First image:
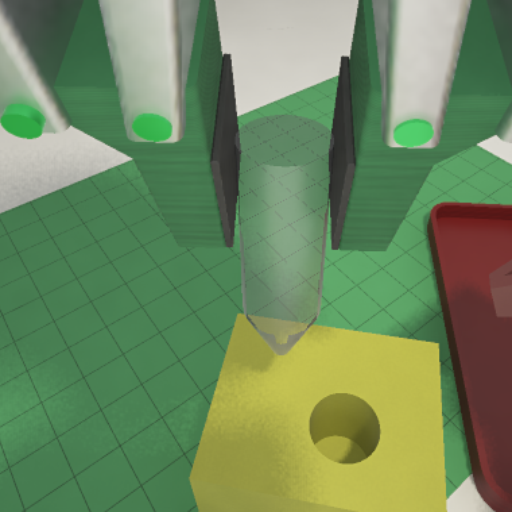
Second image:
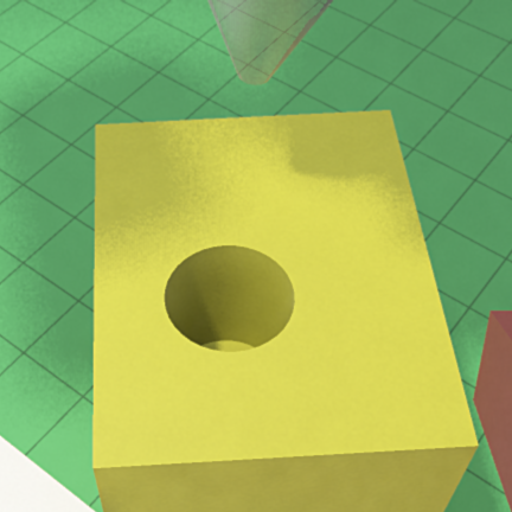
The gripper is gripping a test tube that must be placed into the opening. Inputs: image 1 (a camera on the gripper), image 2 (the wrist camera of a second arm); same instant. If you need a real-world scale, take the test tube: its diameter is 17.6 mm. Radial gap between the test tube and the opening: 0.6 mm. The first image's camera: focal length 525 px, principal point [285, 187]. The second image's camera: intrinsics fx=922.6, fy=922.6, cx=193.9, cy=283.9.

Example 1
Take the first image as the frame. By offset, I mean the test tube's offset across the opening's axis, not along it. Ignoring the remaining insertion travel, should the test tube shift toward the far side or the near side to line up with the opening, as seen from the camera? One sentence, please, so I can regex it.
It should shift toward the near side.
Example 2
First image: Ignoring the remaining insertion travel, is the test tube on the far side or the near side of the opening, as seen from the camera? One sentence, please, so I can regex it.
It is on the far side.
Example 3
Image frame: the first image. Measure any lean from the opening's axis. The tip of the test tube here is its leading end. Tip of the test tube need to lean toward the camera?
No
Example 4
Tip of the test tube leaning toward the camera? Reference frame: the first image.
Yes
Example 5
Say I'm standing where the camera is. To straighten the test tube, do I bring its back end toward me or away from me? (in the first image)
Toward
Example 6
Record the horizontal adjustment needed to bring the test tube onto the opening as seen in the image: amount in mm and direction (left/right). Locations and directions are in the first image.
17.4 mm right
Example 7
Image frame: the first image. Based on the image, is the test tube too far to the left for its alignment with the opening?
Yes
